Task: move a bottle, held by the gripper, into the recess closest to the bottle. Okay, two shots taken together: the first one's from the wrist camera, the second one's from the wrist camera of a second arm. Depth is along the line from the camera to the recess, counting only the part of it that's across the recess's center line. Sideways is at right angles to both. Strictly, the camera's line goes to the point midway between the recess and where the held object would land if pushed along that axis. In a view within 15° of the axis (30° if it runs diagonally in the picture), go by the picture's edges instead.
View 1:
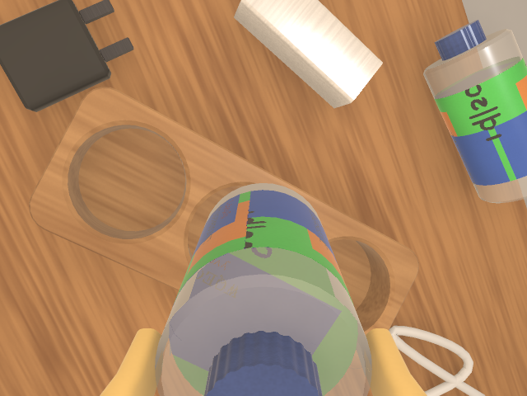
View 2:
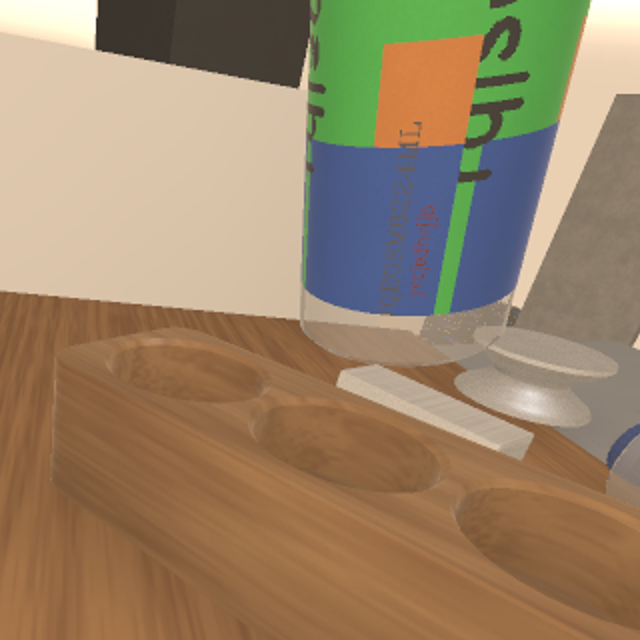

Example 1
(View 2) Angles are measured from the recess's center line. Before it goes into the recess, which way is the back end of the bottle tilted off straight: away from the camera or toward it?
The back end is tilted 12° toward the camera.
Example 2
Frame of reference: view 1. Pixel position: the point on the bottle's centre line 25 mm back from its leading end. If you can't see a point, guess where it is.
(263, 263)
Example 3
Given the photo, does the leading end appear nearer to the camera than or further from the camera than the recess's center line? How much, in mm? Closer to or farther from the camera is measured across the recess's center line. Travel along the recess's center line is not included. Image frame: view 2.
6.1 mm further
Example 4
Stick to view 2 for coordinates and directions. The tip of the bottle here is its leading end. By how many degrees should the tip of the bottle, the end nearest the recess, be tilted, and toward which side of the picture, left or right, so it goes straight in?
10° to the left
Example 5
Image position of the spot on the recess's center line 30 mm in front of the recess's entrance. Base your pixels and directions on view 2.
(379, 338)
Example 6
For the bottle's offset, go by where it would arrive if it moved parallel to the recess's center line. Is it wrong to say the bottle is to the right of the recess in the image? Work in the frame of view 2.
No
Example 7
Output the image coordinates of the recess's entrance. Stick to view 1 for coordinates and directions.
(242, 240)
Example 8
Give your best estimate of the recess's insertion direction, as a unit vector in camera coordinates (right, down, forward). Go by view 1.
[-0.20, -0.08, 0.98]
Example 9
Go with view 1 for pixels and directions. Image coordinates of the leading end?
(263, 240)
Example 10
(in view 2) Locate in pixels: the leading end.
(396, 324)
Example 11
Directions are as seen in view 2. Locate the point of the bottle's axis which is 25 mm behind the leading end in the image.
(410, 228)
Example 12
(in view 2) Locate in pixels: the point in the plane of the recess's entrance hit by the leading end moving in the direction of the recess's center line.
(360, 433)
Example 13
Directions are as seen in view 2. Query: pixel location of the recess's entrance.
(346, 438)
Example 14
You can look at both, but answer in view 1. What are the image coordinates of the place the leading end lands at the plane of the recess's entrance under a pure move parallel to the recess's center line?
(250, 228)
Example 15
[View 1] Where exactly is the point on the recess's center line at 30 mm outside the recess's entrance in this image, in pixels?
(253, 252)
